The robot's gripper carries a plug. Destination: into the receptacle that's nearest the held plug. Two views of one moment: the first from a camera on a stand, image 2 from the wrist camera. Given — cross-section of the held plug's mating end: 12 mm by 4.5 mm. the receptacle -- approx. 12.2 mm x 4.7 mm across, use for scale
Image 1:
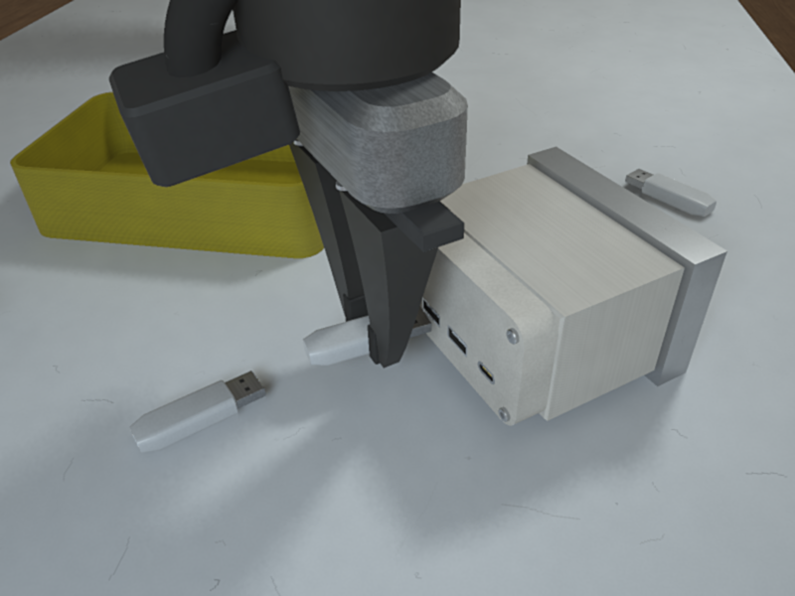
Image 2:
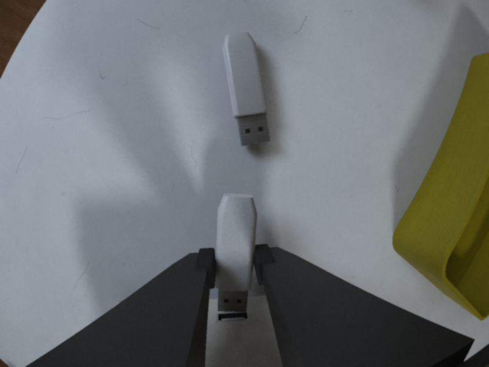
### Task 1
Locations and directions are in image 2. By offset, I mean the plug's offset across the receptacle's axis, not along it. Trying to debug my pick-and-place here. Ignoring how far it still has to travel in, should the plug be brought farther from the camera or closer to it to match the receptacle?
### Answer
Closer
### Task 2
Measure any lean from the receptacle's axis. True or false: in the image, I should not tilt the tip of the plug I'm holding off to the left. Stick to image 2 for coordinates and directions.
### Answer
True
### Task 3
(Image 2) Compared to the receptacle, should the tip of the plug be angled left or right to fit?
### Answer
Right.
